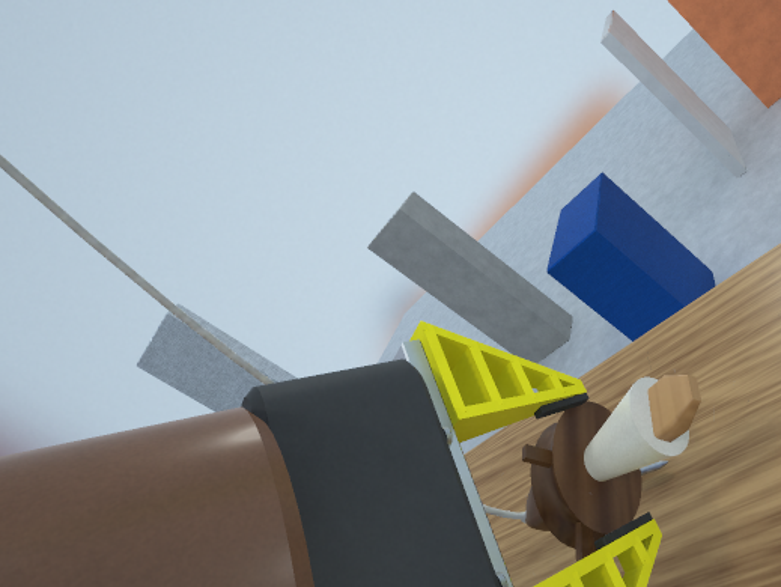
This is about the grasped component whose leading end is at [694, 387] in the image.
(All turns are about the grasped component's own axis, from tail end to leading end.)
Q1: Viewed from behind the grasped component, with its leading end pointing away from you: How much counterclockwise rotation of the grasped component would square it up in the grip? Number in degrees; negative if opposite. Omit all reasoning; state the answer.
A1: -31

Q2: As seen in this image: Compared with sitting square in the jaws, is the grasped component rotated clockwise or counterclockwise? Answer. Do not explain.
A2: Clockwise
